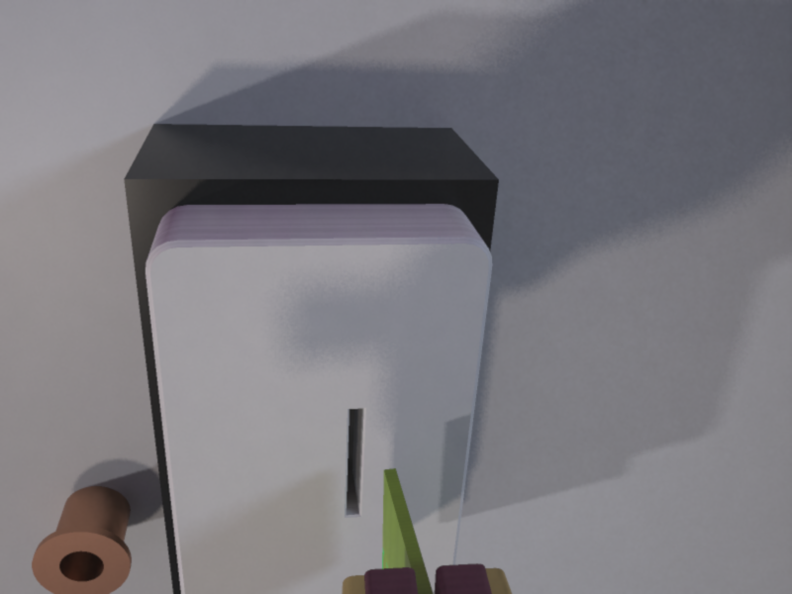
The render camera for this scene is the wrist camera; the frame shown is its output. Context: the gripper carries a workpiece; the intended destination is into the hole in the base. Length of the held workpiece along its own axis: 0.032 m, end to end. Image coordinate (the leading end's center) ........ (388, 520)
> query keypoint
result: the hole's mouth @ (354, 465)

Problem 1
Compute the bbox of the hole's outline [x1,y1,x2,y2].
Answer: [346, 409, 364, 516]

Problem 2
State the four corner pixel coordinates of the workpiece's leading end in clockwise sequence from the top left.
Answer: (383, 468), (395, 467), (392, 567), (381, 568)

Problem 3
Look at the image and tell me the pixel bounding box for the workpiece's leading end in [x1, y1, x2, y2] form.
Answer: [381, 467, 395, 568]

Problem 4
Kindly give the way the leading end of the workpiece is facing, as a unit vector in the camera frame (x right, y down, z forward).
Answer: [-0.20, -0.45, 0.87]

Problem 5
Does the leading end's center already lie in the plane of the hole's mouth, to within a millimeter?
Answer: no

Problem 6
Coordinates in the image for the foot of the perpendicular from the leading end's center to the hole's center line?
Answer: (359, 490)

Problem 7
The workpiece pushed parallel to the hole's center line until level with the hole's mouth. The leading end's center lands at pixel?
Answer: (383, 494)

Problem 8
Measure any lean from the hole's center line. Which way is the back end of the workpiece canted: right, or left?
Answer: It's canted right.

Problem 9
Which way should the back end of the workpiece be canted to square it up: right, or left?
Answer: It should be canted left.

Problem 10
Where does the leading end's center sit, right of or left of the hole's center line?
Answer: right

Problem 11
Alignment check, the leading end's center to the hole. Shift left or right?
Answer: left

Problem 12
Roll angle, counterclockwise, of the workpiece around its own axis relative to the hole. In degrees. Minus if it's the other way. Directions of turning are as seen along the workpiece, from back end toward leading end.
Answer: +1.9

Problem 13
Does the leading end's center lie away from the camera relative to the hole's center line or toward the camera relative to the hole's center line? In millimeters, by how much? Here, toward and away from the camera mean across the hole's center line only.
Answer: away, 8 mm
